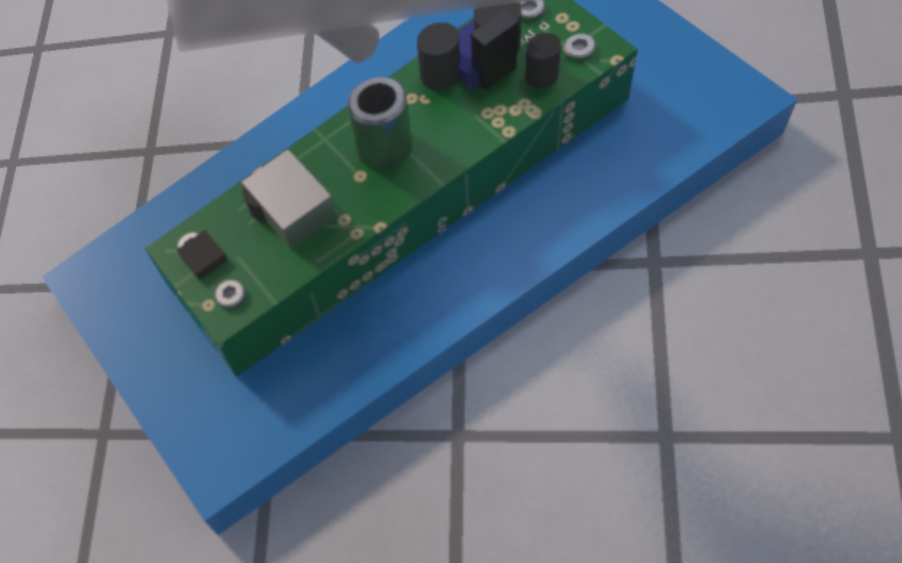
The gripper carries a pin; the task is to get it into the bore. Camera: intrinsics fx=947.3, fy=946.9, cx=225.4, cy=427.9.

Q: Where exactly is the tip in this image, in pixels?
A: (368, 47)
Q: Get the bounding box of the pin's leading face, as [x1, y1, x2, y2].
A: [358, 35, 378, 60]
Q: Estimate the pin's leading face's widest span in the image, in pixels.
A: 28 px
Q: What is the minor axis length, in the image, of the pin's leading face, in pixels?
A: 15 px
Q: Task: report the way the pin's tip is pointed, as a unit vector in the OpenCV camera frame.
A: [0.75, 0.25, 0.62]
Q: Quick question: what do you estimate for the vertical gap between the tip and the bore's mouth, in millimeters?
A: 9.1 mm
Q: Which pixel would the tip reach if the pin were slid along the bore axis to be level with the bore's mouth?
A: (376, 98)
